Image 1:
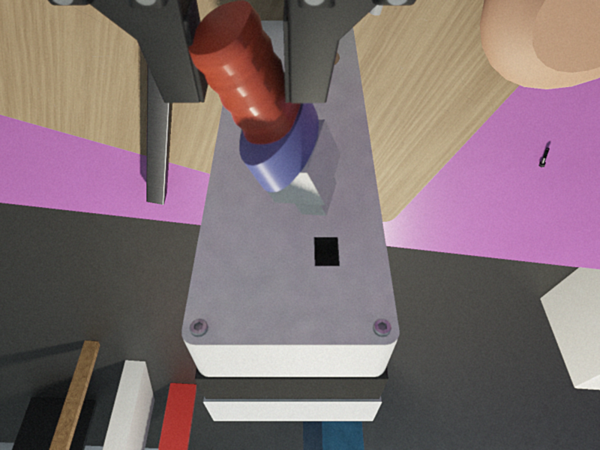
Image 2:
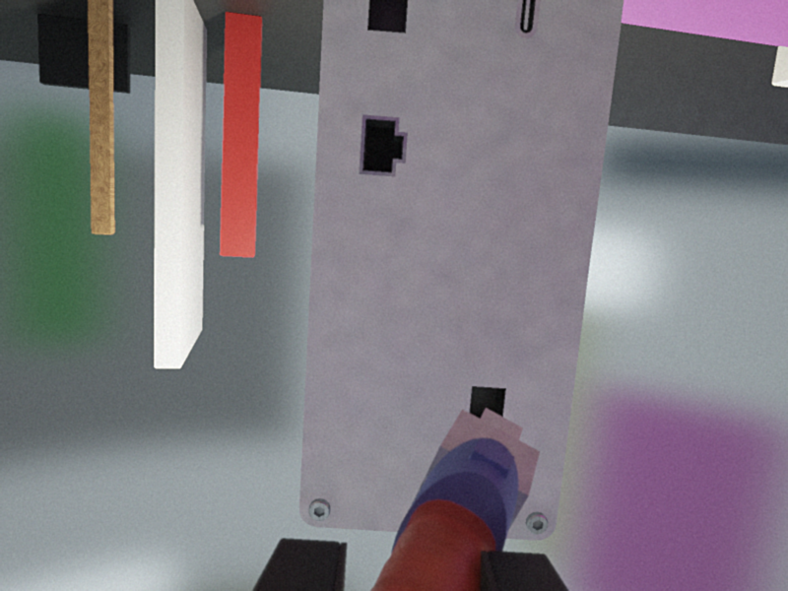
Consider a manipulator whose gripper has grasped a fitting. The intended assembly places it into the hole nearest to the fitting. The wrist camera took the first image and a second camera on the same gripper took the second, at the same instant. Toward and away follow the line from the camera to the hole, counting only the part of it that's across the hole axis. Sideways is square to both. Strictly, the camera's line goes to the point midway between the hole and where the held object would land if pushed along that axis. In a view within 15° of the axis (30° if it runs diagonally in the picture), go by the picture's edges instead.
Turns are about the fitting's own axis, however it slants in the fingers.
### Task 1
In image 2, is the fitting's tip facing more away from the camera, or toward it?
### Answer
away
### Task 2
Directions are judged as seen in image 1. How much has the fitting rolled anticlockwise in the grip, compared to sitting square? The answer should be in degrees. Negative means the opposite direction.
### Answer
-18
